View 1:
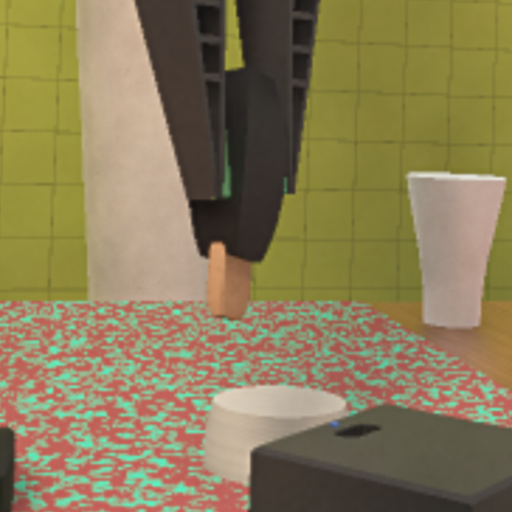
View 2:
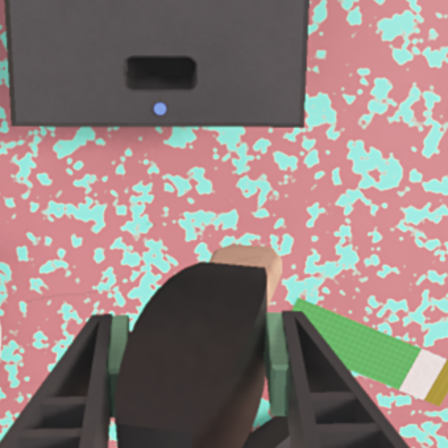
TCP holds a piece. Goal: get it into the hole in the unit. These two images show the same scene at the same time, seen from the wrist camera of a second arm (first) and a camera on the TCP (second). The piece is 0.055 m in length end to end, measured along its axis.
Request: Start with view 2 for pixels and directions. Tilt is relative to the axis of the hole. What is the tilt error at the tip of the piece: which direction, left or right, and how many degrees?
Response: Right, 15°
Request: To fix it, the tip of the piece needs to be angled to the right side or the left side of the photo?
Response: It needs to be angled to the left side.
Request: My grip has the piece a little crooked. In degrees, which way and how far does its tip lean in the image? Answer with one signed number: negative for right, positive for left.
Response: -15°
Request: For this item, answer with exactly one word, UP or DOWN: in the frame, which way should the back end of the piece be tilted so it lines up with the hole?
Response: UP
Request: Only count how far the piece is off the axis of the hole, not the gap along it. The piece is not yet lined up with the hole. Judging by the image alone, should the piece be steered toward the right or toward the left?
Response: Toward the left
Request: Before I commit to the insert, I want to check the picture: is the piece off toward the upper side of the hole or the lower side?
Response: It's off toward the lower side in the picture.
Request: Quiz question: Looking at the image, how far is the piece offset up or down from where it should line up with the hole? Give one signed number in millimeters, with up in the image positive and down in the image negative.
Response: -24.6 mm
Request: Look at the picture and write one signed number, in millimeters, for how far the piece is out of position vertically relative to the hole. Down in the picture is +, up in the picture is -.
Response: +24.6 mm
